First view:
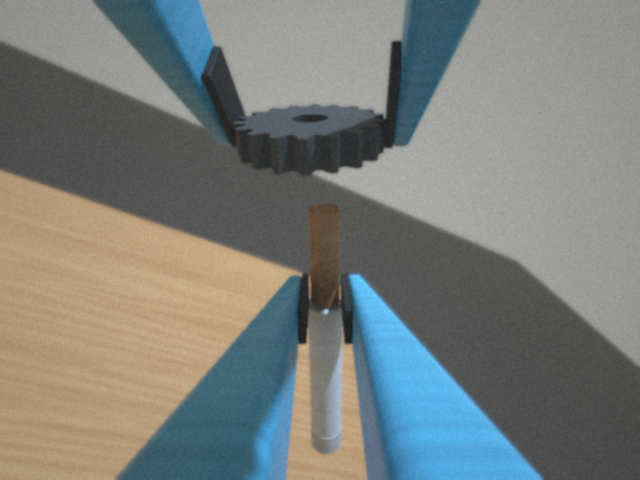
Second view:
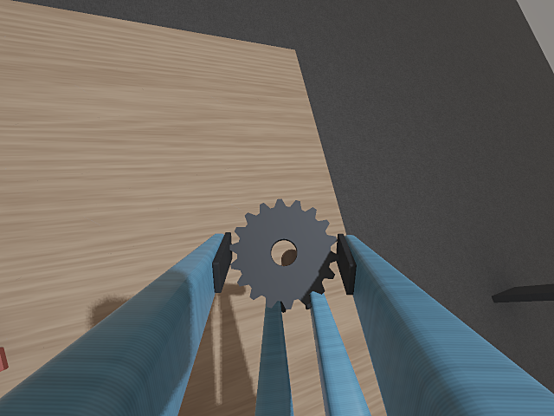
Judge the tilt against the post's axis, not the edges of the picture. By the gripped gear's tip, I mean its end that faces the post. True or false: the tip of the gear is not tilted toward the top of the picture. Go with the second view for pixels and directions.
False
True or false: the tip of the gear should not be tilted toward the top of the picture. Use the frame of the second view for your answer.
True
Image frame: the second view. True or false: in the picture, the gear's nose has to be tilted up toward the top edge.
False
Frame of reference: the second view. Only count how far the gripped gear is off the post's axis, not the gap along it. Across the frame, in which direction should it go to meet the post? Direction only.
right
